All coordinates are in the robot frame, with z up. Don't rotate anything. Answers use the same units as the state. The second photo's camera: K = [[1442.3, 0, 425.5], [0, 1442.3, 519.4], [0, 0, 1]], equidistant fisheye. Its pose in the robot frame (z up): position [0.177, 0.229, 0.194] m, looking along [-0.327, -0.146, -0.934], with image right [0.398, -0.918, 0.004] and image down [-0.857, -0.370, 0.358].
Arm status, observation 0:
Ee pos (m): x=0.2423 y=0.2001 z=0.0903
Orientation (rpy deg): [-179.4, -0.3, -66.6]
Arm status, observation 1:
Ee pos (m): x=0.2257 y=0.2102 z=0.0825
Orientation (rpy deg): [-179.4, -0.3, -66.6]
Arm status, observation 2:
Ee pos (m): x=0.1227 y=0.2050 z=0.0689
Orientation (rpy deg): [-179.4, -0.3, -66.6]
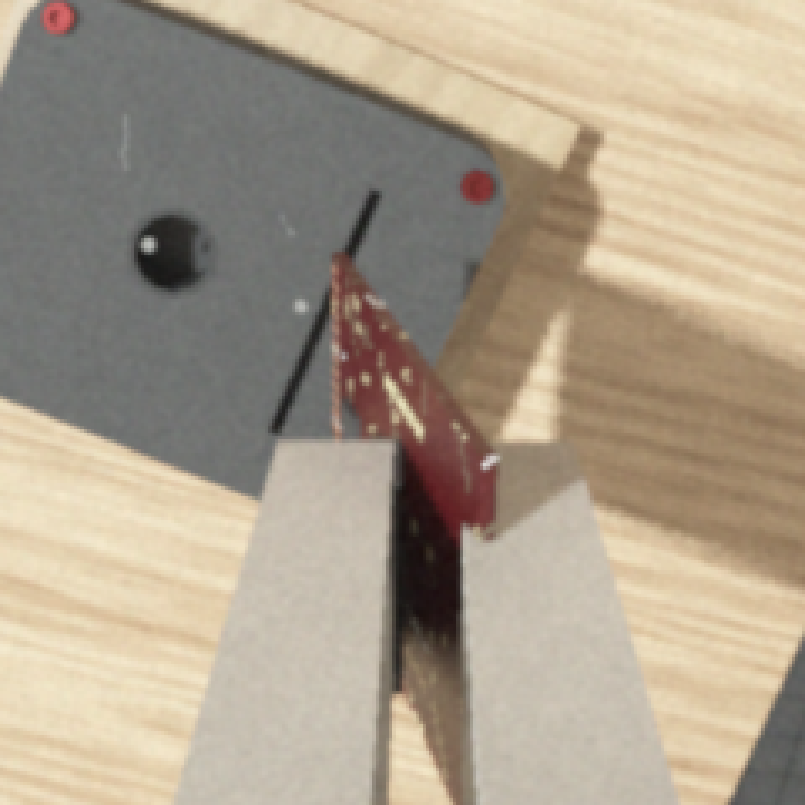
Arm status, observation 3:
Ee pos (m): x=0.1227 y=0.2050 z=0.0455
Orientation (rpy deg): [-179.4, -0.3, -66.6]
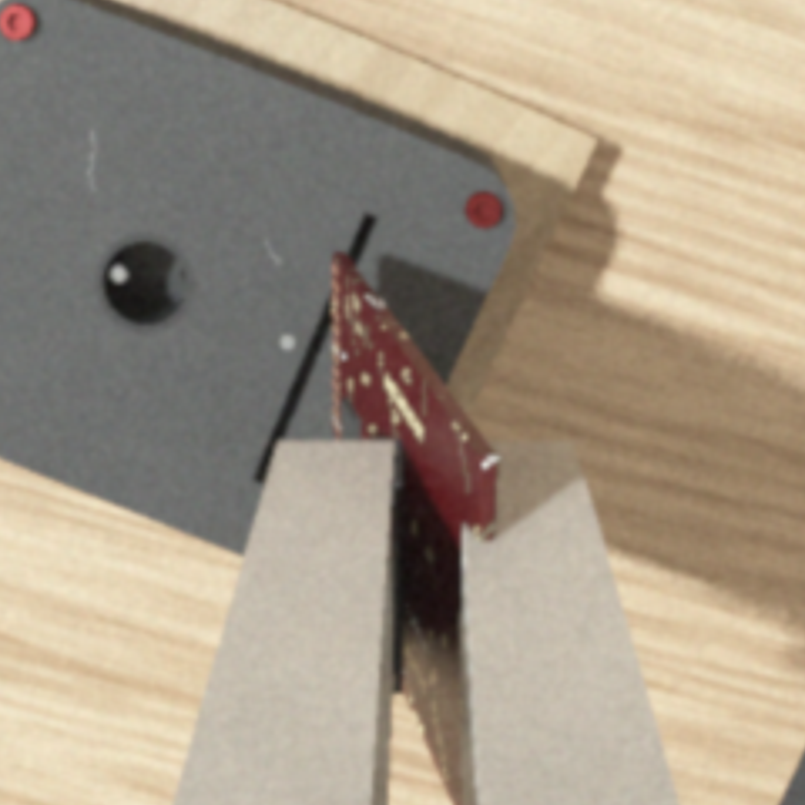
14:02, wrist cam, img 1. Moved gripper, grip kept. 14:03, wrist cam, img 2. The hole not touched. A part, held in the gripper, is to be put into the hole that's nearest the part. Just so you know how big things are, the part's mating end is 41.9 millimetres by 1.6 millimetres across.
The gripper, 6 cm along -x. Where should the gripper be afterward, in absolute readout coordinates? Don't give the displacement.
x=0.0627 y=0.2050 z=0.0455
